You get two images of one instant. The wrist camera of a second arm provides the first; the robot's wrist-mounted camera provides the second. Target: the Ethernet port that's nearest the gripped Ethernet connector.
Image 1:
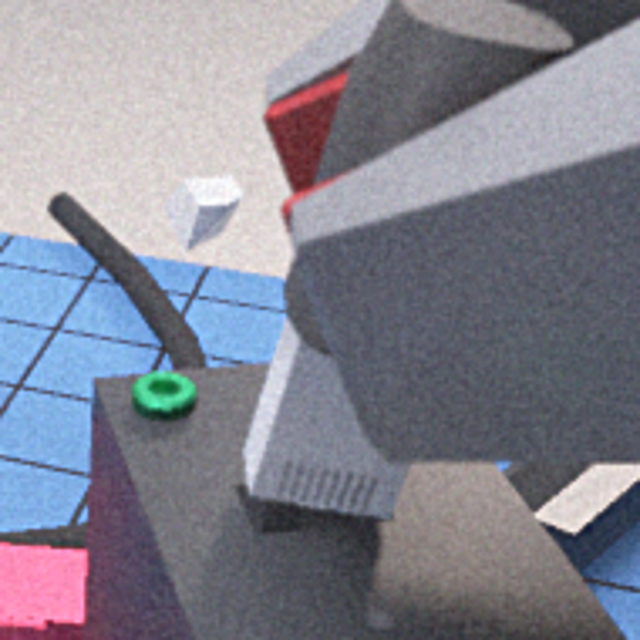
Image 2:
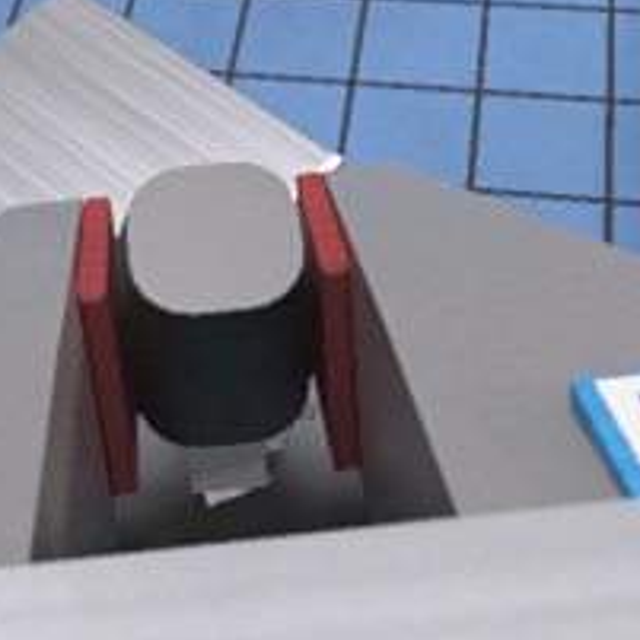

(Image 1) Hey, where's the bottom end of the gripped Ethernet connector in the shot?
(314, 486)

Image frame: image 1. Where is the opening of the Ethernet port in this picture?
(312, 502)

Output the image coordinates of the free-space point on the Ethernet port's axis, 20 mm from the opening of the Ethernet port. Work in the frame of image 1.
(349, 289)

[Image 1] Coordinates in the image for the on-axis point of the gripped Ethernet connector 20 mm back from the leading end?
(392, 268)

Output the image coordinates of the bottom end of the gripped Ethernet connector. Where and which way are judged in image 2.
(222, 430)

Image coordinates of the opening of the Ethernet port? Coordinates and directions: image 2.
(222, 438)

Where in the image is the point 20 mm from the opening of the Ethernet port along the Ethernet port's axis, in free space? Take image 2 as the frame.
(204, 323)

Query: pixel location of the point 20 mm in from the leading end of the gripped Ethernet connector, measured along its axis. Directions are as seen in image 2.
(218, 344)

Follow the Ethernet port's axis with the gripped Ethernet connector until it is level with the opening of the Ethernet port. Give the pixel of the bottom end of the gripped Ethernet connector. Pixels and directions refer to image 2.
(223, 438)

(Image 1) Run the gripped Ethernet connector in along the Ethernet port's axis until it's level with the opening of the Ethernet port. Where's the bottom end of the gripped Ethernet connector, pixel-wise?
(311, 501)

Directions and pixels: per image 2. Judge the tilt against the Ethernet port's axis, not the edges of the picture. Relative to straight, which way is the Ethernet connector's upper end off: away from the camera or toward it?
Its upper end is off toward the camera.

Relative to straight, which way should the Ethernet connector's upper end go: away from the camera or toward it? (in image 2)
Its upper end should go away from the camera.

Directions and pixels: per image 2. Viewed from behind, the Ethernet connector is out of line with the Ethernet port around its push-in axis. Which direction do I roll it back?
Counterclockwise

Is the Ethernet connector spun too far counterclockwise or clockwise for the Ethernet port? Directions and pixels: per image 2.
Clockwise

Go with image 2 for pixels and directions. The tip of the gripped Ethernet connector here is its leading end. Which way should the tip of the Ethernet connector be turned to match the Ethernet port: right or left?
Right

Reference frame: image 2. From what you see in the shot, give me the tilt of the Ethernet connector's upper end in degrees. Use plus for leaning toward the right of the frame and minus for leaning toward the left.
2°
